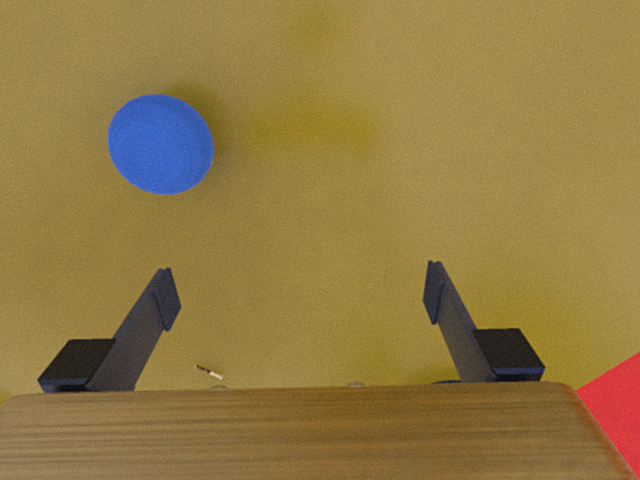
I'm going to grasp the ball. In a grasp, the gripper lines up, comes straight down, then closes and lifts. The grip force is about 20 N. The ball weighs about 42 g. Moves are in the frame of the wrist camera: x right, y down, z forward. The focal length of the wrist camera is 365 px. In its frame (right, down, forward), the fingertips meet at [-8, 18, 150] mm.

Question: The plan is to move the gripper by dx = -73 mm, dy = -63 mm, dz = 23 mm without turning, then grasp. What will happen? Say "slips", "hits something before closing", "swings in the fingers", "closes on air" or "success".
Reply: slips

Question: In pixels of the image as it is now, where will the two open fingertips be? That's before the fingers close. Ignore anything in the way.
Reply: [41, 148] and [256, 141]

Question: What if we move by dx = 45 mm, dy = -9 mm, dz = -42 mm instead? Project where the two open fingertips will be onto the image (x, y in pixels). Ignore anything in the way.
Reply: [272, 274] and [618, 265]

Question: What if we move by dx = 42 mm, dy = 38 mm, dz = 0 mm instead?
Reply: [279, 380] and [528, 374]
